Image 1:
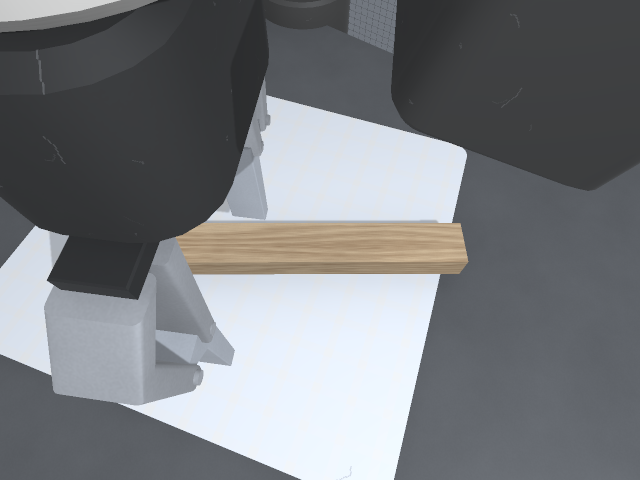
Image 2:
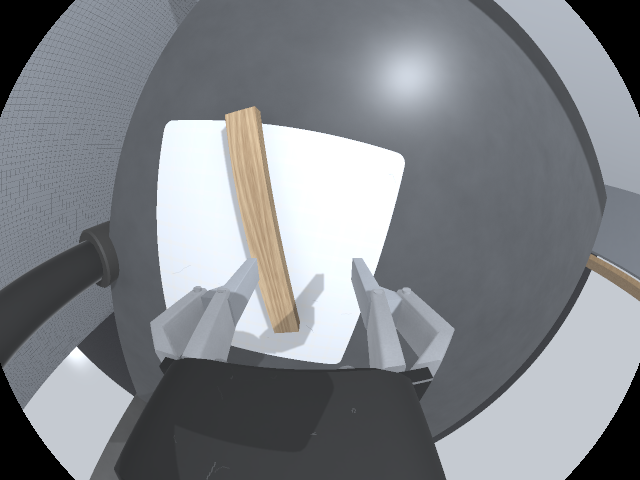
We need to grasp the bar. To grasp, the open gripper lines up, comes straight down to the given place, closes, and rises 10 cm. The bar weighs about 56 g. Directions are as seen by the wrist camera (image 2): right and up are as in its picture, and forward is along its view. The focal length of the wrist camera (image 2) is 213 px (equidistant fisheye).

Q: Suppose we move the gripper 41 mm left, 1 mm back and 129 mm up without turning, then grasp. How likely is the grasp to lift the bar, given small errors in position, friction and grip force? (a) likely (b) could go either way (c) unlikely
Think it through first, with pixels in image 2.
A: Open fingertips: [220, 114] and [297, 105]
Their height above the table: 8 mm
Way in: clear.
The fingers overlap it by 9 mm from their tips.
Width at the pads: 25 mm
Once gripped, the pads press on it head-on.
Weight: about 56 g
Center of mass: [262, 232], 103 mm horizontally from the middle of where it's gripped
The pads can hold that.
Answer: a

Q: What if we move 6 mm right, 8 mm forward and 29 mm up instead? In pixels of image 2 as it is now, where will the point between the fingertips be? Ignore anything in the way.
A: [312, 228]

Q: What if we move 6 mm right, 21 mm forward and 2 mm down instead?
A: [313, 269]

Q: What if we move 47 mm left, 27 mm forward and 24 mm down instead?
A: [253, 291]

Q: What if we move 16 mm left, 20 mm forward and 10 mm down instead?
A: [286, 278]
